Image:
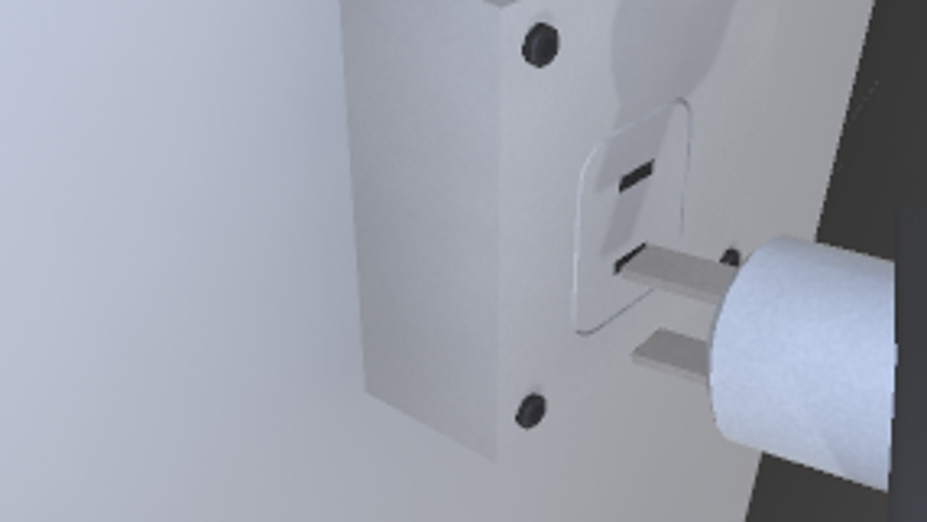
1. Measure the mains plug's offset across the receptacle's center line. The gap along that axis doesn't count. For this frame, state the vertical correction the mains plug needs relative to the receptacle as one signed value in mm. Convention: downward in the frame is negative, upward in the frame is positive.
+9.5 mm

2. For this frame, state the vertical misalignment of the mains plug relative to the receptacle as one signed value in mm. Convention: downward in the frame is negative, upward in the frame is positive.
-9.5 mm

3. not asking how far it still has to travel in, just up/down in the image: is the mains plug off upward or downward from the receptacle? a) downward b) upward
a

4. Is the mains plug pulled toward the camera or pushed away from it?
pulled

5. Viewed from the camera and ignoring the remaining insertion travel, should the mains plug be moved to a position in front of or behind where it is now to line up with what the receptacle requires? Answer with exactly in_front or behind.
behind

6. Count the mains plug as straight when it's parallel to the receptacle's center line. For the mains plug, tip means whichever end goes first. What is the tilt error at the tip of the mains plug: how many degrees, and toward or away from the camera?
5° away from the camera

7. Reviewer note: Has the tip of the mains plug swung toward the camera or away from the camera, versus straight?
The tip has swung 5° away from the camera.

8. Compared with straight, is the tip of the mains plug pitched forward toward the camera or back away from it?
The tip is pitched back away from the camera.

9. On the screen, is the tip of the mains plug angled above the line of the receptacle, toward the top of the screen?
No

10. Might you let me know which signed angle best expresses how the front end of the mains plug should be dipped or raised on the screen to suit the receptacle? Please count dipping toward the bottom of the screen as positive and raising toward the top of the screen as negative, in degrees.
-8°
